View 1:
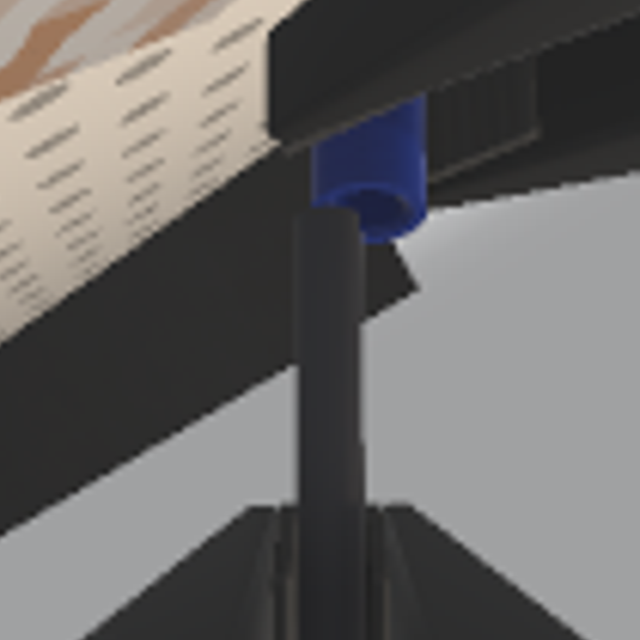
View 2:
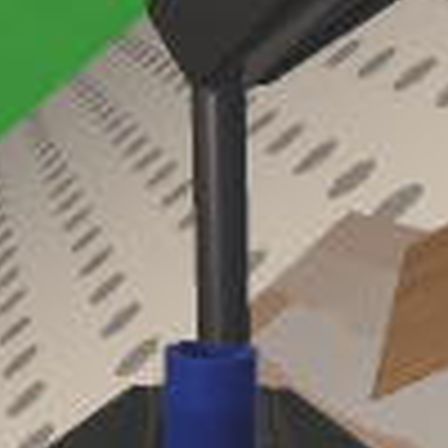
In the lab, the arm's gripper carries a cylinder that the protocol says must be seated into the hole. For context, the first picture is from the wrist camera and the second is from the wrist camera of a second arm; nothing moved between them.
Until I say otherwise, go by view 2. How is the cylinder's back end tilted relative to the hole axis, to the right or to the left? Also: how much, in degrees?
1.9° left
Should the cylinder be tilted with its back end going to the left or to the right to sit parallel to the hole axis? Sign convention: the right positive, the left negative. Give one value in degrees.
1.9
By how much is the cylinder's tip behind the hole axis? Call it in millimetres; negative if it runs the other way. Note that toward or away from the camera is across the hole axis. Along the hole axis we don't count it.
5
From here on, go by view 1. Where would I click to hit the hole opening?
(368, 214)
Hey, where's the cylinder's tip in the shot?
(328, 221)
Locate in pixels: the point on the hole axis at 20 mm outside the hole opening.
(370, 363)
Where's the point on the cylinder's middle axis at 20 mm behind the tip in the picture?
(329, 373)
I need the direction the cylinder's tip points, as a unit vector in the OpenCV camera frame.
[0.00, -0.94, 0.34]
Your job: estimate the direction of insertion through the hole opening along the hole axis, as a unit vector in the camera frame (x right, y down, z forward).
[0.00, -0.93, 0.38]
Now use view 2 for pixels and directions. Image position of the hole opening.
(210, 349)
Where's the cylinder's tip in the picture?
(224, 341)
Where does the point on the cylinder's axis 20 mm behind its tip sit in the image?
(220, 207)
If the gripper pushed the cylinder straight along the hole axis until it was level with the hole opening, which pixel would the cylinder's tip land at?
(223, 343)
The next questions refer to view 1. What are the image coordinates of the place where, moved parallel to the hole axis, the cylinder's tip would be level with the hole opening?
(328, 219)
